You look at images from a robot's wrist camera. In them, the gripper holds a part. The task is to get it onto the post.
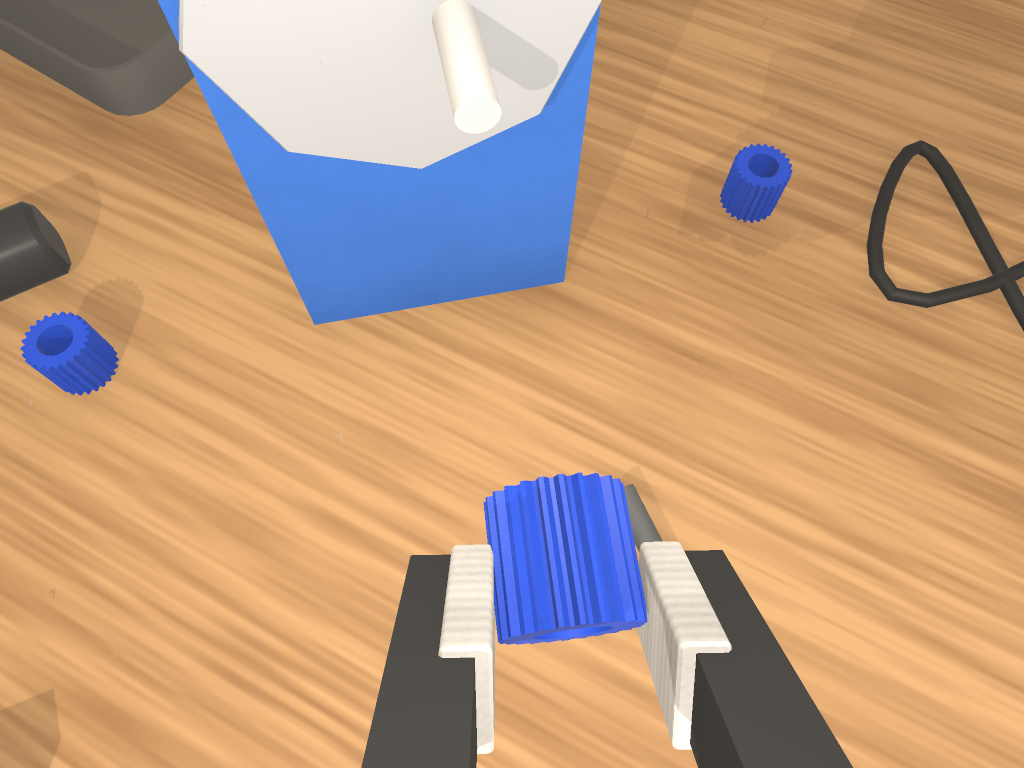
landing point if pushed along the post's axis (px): (465, 126)
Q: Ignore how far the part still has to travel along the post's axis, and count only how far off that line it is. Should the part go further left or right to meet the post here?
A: right
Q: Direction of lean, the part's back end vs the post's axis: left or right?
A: left
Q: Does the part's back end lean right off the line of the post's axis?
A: no
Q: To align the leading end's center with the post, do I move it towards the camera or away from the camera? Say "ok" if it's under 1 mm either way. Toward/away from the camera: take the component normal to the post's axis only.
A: towards
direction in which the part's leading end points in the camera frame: [-0.12, -0.90, 0.41]
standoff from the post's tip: 0.091 m
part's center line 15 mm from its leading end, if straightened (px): (573, 577)
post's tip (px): (477, 115)
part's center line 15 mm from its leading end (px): (565, 579)
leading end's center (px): (553, 495)
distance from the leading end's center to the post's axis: 0.004 m
